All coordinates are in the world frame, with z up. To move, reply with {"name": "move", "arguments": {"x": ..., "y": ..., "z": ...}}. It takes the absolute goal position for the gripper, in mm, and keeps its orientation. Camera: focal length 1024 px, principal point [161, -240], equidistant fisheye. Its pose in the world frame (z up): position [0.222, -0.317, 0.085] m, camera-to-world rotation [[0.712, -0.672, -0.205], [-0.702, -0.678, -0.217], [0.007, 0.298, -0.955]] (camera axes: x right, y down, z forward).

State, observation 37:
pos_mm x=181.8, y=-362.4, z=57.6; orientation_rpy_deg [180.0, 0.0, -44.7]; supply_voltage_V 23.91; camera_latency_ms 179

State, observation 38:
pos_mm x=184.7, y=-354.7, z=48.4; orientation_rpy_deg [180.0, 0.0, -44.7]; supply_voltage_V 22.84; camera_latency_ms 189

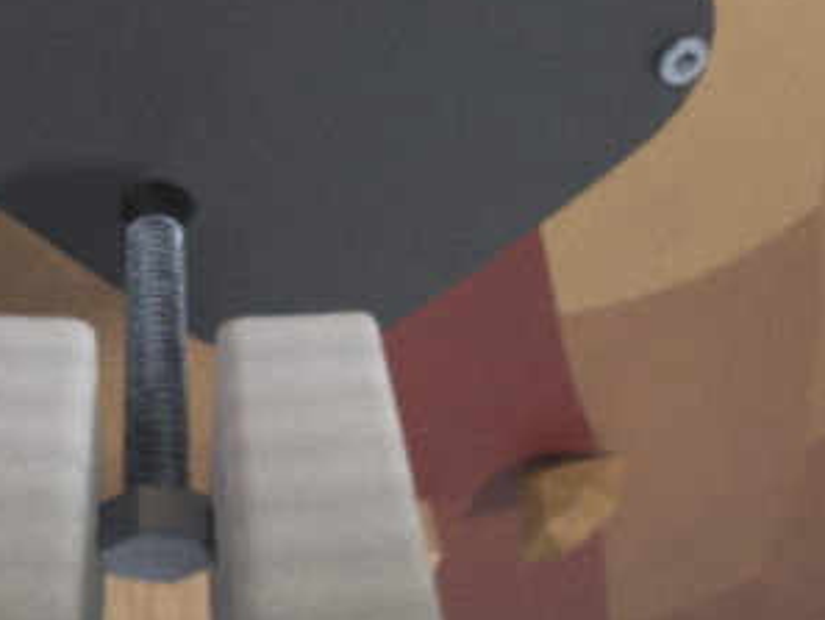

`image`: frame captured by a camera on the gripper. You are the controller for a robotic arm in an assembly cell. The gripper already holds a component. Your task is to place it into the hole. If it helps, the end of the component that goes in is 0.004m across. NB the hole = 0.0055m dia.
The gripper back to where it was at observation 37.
{"name": "move", "arguments": {"x": 181.8, "y": -362.4, "z": 57.6}}
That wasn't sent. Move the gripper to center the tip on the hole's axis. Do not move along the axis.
{"name": "move", "arguments": {"x": 184.3, "y": -355.1, "z": 48.4}}
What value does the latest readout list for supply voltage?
22.84 V
